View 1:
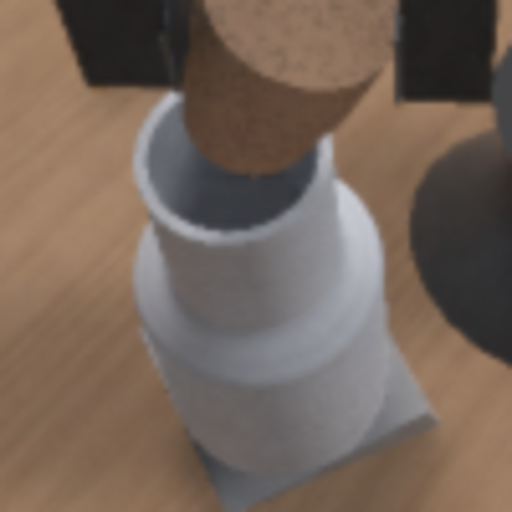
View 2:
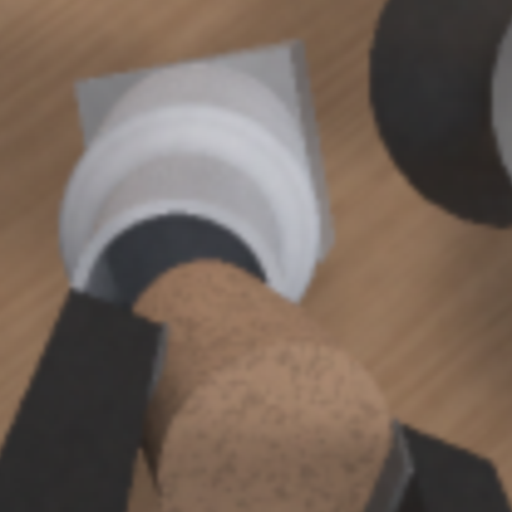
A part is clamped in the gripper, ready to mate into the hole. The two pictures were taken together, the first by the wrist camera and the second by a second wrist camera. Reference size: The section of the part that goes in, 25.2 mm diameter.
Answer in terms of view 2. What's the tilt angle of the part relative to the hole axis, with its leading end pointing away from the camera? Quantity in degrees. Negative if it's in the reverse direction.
-5

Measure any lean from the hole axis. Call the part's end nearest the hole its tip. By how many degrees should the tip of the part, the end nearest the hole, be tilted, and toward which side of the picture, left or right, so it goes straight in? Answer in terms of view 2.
18° to the right

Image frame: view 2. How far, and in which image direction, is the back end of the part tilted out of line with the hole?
18° to the right

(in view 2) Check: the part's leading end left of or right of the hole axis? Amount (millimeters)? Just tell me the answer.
Right, 3.5 mm

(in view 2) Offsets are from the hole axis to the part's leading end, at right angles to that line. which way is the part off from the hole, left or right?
right
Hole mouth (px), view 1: [233, 153]
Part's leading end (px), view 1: [249, 112]
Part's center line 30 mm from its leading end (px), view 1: [302, 5]
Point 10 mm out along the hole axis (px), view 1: [225, 120]
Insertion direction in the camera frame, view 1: [0.00, 0.53, 0.85]
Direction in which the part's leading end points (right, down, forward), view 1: [-0.31, 0.49, 0.81]
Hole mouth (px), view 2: [177, 306]
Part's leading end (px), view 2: [199, 333]
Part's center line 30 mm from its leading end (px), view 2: [271, 449]
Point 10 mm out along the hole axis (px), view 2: [173, 328]
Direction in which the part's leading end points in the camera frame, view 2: [-0.30, -0.13, 0.95]
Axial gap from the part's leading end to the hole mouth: 10.8 mm
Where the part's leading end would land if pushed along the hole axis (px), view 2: [202, 308]
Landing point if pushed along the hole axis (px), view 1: [255, 148]

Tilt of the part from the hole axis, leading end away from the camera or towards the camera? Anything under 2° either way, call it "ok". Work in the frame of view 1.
Away

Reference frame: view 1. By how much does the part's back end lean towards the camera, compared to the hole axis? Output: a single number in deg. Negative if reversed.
+6
